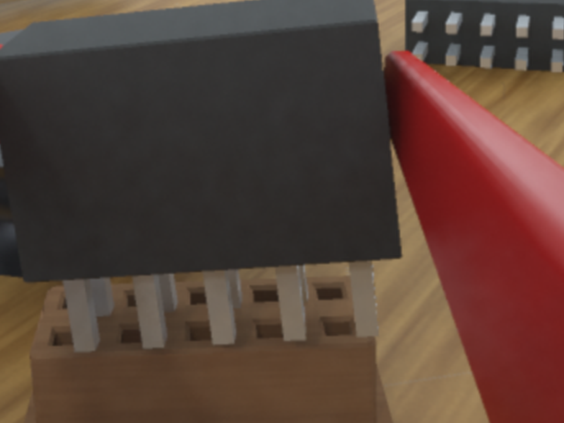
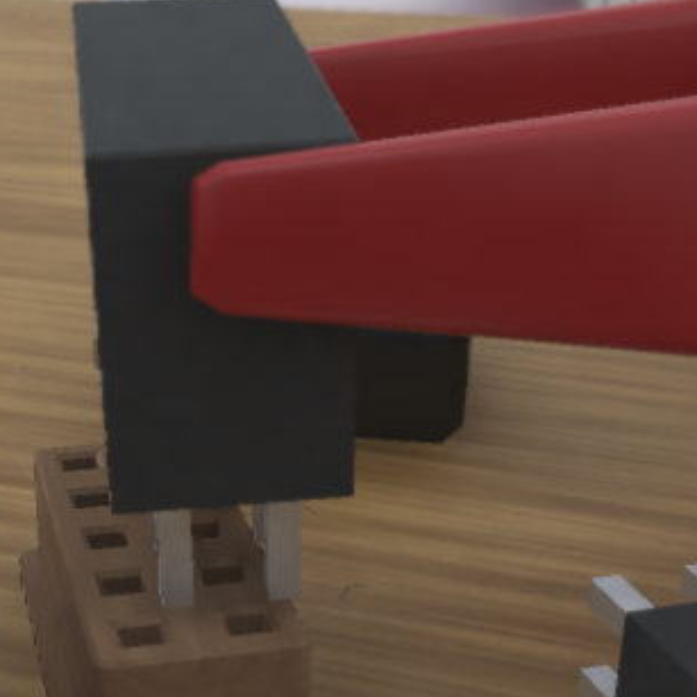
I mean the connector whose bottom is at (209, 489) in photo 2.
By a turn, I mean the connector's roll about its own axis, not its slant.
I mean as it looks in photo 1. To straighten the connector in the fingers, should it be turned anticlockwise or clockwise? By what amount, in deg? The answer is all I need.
7° anticlockwise

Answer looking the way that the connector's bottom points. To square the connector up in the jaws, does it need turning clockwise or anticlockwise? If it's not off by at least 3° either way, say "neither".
anticlockwise

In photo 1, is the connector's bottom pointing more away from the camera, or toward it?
away

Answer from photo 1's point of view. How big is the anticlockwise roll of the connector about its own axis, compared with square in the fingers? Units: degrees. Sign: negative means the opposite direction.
-7

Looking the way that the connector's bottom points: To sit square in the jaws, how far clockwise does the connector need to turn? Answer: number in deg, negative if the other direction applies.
-7

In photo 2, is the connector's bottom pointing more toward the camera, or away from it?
away
